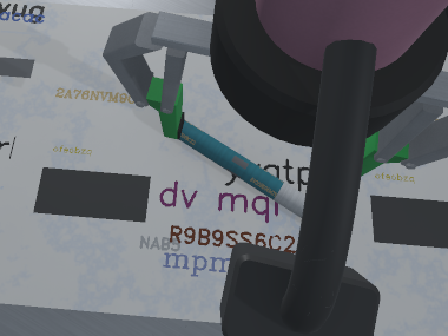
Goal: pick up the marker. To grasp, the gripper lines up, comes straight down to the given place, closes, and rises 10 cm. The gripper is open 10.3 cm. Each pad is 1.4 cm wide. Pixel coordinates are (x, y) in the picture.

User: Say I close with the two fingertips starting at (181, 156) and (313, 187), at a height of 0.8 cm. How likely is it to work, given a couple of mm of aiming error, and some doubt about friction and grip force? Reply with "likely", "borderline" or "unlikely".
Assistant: borderline
